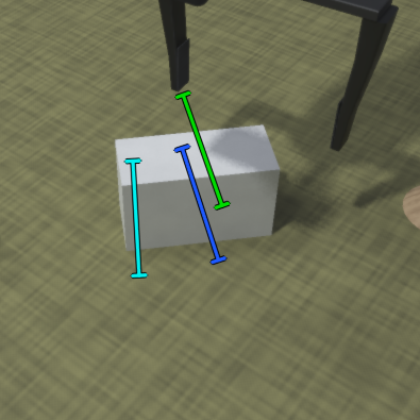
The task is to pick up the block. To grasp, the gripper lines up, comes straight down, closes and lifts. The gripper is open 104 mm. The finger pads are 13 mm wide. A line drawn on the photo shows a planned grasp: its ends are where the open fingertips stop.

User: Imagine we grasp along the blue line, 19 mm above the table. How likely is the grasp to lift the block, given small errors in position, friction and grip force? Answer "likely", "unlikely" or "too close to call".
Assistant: likely
